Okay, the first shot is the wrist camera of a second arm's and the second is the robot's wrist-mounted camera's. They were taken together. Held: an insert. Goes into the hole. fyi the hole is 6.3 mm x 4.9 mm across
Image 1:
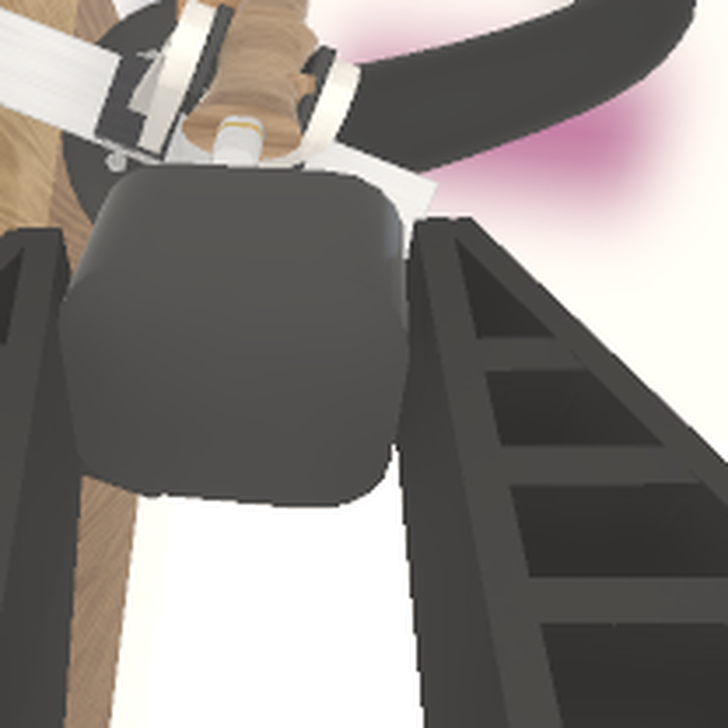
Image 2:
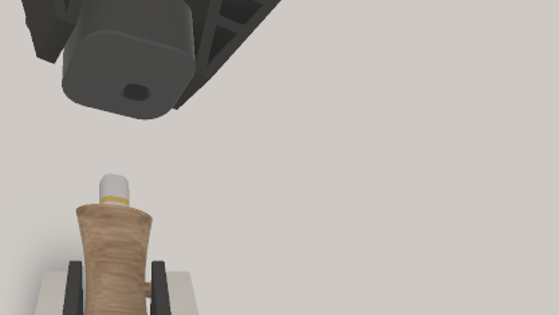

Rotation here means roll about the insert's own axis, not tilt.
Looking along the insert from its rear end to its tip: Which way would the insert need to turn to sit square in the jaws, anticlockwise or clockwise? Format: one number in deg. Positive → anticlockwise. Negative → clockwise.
+18
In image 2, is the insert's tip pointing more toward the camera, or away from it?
Away
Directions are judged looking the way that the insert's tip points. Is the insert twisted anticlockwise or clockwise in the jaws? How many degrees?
Clockwise, 18°
